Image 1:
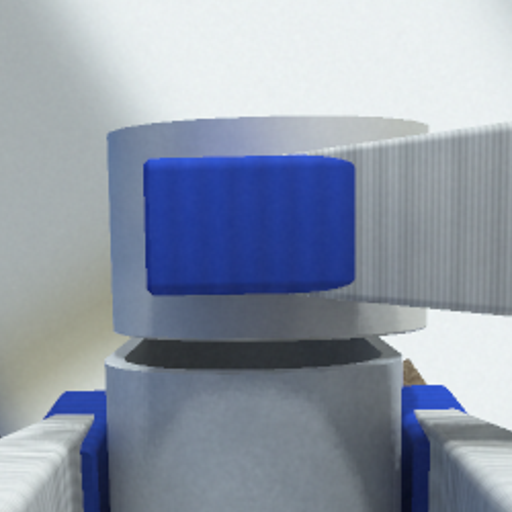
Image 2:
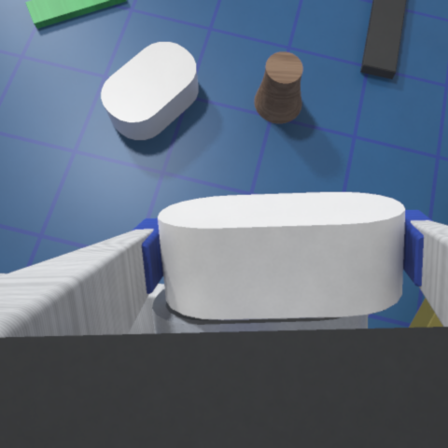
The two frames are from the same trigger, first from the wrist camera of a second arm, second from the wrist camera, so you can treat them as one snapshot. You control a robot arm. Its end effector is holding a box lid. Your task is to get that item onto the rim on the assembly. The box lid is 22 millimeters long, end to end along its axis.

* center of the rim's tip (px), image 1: [252, 344]
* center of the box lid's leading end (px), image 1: [268, 318]
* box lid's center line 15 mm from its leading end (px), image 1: [267, 198]
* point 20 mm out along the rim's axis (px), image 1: [249, 177]
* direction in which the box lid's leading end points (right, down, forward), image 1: [0.02, 0.99, 0.14]
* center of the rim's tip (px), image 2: [260, 295]
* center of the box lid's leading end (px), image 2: [282, 288]
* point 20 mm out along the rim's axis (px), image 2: [256, 222]
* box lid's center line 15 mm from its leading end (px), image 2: [281, 233]
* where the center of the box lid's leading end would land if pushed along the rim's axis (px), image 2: [283, 297]
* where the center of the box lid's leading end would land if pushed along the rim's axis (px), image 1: [268, 339]
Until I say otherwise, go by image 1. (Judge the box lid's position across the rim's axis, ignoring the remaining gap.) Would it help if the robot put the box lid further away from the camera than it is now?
No
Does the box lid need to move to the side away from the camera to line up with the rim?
No
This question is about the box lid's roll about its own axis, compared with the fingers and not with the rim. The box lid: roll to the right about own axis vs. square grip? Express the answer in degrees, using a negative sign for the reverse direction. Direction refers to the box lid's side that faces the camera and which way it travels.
0
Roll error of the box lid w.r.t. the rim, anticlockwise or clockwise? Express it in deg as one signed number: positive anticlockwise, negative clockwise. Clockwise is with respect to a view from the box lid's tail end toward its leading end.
-1
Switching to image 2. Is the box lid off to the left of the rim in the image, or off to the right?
It's off to the right.
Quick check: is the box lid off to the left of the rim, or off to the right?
It's off to the right.
